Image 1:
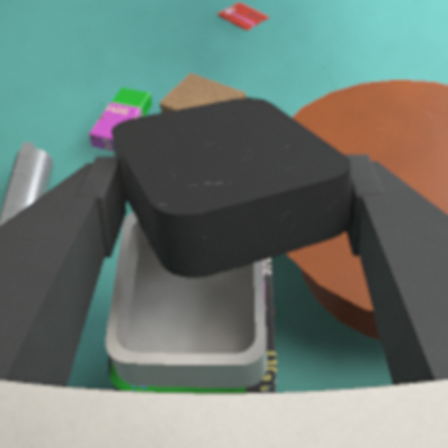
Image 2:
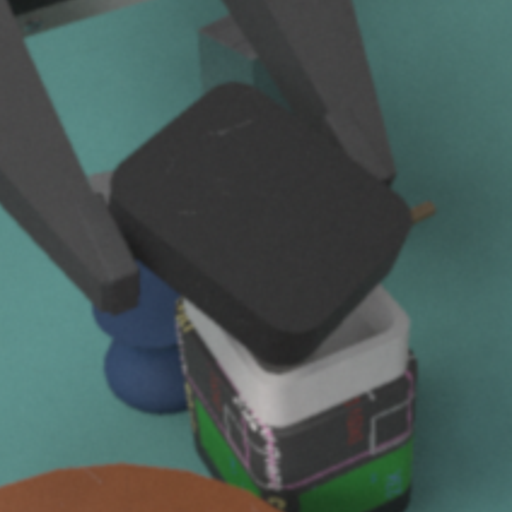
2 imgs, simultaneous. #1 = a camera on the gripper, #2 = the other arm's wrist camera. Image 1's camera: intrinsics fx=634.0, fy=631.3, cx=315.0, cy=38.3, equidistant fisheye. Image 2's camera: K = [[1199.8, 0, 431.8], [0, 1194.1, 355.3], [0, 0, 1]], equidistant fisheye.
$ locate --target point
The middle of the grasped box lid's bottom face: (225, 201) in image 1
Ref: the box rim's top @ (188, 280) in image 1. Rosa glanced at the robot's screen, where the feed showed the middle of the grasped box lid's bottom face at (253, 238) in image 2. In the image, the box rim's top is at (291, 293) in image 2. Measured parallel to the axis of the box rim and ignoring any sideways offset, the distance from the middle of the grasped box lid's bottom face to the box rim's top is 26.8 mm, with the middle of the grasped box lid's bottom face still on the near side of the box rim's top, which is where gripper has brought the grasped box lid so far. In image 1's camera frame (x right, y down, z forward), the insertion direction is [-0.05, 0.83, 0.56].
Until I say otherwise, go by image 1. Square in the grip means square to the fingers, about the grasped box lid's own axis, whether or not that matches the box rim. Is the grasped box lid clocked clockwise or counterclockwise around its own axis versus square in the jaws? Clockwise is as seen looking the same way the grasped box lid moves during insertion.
counterclockwise
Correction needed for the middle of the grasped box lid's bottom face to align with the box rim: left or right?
left
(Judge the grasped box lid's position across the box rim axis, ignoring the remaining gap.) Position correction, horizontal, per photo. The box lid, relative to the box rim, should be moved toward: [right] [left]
Left
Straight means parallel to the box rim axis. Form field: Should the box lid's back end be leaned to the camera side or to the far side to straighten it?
The back end should be leaned 19° to the camera side.
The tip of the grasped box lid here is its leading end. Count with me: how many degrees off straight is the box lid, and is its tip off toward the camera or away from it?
19 degrees, toward the camera.
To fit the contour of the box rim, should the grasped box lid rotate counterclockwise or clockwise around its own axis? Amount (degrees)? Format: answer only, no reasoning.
24° clockwise
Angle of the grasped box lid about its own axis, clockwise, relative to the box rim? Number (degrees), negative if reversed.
-24
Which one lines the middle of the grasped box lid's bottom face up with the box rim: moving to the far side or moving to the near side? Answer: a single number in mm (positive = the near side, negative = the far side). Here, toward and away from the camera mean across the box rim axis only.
4
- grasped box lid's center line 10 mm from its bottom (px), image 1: (222, 165)
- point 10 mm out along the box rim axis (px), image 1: (184, 259)
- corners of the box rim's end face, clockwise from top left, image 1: (125, 208), (261, 209), (267, 364), (103, 361)
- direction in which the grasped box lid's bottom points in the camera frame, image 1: [0.02, 0.97, 0.26]
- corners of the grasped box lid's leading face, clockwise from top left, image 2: (92, 224), (225, 112), (409, 252), (286, 381)
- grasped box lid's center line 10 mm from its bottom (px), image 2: (259, 213)
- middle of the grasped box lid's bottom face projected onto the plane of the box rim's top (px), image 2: (259, 324)
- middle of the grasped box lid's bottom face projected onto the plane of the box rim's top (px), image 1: (230, 265)
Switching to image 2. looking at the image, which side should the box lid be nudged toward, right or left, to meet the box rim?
right
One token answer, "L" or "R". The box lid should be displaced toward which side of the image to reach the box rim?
R
